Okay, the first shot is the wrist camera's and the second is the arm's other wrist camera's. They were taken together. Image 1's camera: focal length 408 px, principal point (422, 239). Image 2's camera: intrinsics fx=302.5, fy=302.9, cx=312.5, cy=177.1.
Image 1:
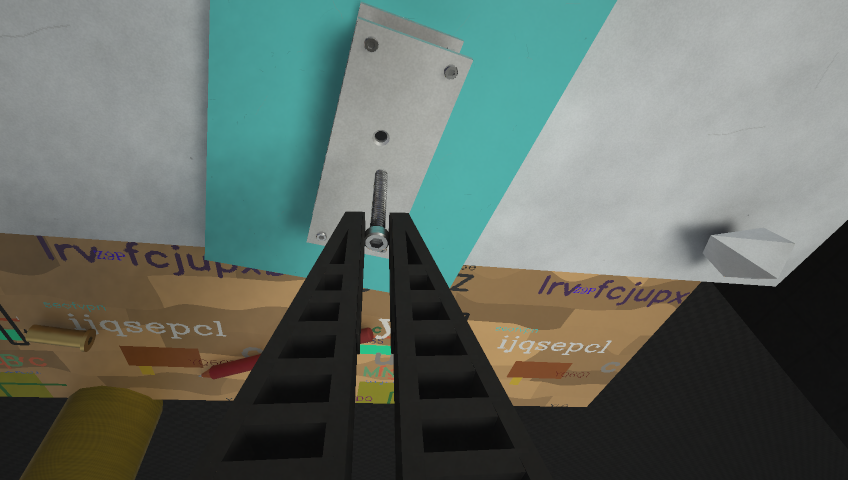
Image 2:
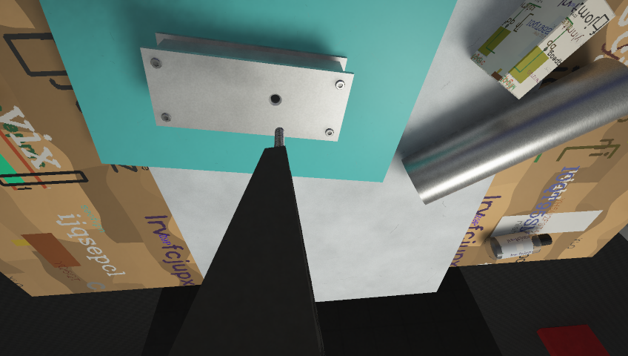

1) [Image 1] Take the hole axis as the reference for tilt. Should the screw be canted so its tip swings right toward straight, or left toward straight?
Left

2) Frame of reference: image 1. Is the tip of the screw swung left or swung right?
It's swung right.

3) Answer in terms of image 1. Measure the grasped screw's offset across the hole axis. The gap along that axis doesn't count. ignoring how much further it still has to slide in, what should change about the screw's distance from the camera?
make it farther
